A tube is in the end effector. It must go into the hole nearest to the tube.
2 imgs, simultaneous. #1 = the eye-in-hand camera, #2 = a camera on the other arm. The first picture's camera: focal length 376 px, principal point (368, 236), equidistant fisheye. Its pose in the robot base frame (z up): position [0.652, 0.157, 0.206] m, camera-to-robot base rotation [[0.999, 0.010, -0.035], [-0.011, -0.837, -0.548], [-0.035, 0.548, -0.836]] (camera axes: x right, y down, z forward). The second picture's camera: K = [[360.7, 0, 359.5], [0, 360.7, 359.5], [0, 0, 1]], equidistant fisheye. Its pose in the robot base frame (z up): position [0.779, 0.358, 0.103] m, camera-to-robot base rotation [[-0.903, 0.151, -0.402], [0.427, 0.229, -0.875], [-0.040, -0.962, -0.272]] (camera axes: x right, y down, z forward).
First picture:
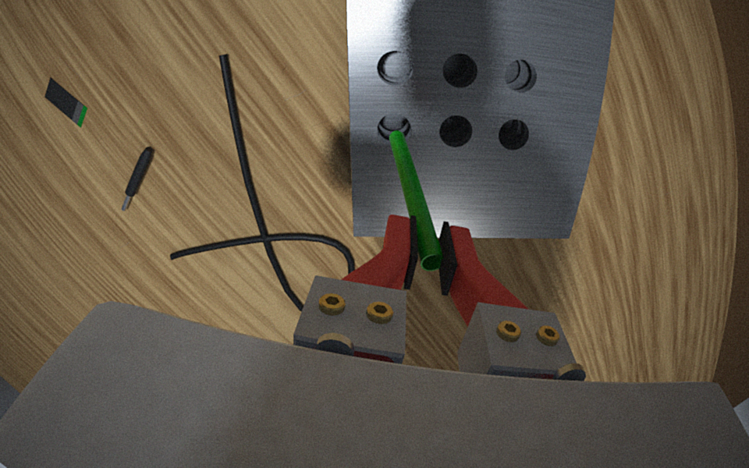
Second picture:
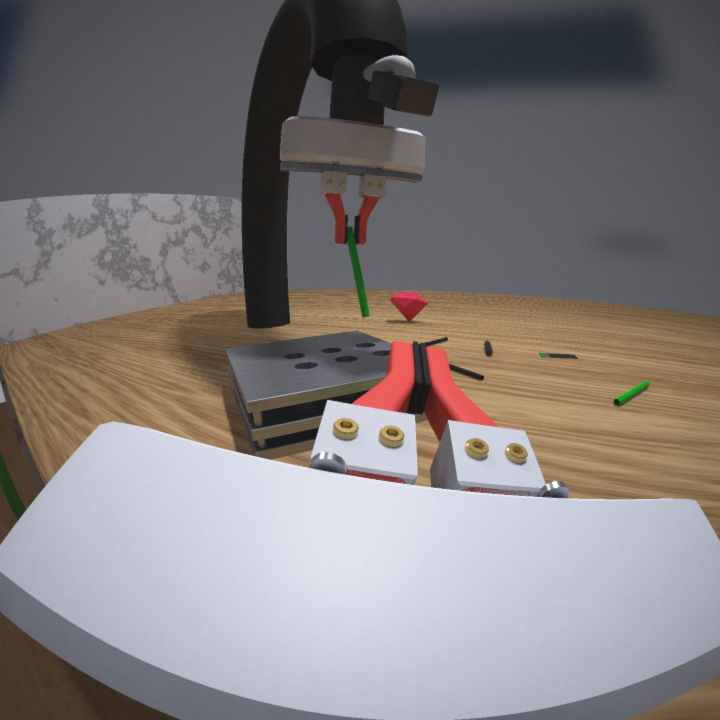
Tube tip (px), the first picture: (396, 137)
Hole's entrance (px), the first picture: (394, 129)
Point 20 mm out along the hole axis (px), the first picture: (395, 143)
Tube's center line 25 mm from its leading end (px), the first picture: (406, 169)
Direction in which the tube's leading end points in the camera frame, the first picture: [-0.07, -0.66, 0.75]
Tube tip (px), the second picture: (366, 316)
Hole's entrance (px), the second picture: (365, 345)
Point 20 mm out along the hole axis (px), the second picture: (364, 320)
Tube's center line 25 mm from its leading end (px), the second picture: (359, 285)
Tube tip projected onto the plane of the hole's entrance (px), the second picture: (367, 346)
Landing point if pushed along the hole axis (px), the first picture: (394, 121)

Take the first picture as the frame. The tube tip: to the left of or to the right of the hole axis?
Right

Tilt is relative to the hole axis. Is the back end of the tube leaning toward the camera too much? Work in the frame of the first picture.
No

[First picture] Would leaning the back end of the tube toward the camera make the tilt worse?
No

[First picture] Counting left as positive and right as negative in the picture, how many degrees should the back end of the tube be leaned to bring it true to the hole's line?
5°

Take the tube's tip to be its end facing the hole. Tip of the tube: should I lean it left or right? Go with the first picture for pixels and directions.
Right.

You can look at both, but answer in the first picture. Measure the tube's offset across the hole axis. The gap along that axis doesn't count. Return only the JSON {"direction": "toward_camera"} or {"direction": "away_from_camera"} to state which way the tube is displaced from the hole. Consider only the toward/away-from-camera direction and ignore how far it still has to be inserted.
{"direction": "toward_camera"}

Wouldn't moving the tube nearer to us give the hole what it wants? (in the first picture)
No

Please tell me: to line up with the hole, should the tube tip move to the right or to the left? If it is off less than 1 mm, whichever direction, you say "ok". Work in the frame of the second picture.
Left

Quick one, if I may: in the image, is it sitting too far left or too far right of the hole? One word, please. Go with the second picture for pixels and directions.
right
